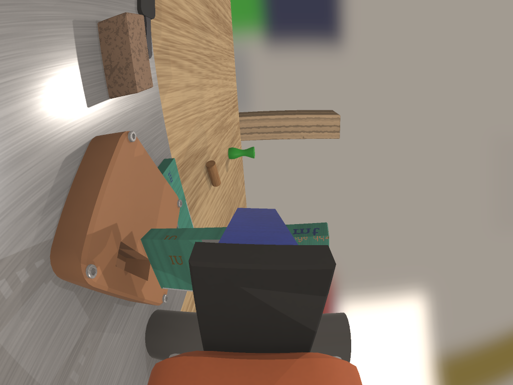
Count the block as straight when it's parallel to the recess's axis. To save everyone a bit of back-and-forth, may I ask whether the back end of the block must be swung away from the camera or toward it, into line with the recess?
Away

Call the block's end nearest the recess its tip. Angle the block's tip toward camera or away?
toward

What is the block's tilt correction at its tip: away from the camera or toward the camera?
The tip needs 8° toward the camera.

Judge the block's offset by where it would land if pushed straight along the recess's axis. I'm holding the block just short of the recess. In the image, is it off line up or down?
up

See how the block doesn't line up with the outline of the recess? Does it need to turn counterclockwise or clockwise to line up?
counterclockwise
